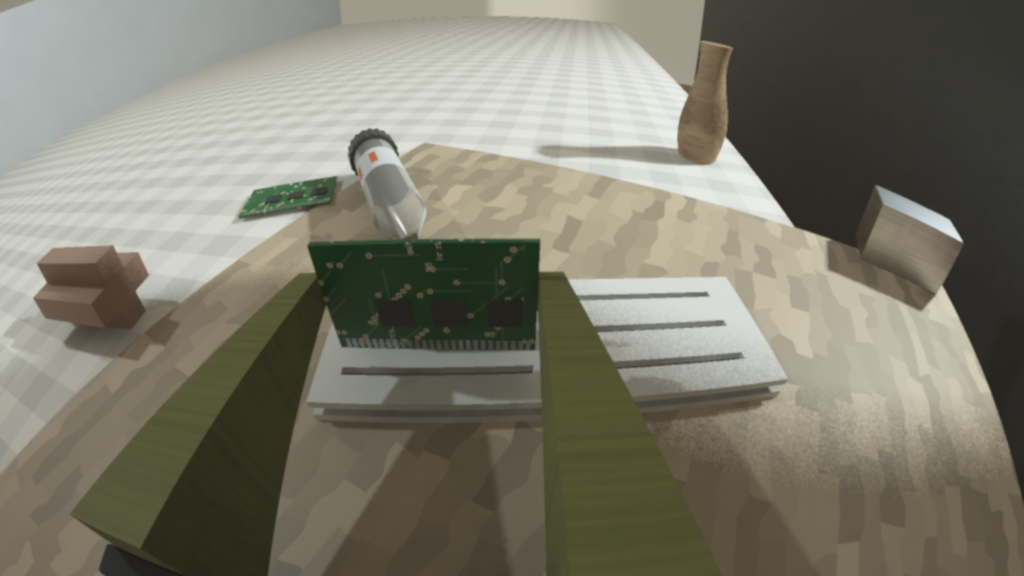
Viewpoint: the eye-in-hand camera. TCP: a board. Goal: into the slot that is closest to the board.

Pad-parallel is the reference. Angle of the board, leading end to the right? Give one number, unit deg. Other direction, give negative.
0
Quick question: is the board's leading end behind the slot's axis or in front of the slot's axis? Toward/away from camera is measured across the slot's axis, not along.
Behind
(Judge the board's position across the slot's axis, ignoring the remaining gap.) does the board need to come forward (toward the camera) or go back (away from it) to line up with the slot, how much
forward, 1.6 mm
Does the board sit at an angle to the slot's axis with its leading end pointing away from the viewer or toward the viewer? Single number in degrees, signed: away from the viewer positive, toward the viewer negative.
+1
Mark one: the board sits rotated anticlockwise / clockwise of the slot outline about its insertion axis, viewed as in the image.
clockwise
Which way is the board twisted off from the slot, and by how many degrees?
Clockwise, 3°
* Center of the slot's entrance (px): [435, 371]
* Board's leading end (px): [435, 348]
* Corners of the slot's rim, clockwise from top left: [342, 367], [533, 365], [534, 373], [340, 374]
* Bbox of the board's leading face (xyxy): [344, 343, 532, 350]
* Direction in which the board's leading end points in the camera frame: [0.00, 0.77, 0.64]
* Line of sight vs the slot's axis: 42°
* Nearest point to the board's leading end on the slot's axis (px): [432, 352]
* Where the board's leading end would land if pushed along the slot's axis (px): [438, 366]
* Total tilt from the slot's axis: 2°
